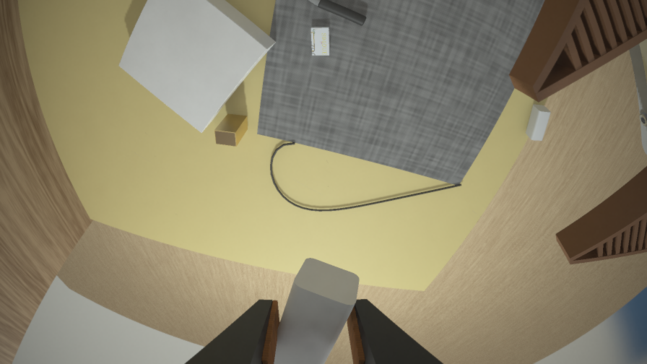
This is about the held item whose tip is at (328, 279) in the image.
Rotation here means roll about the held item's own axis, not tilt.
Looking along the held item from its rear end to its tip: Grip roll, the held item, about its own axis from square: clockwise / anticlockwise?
Anticlockwise

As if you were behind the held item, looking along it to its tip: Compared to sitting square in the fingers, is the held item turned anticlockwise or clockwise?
Anticlockwise

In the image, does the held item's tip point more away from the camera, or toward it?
Toward

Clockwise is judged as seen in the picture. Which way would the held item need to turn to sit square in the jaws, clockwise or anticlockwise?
Anticlockwise

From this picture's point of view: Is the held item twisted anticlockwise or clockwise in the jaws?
Clockwise
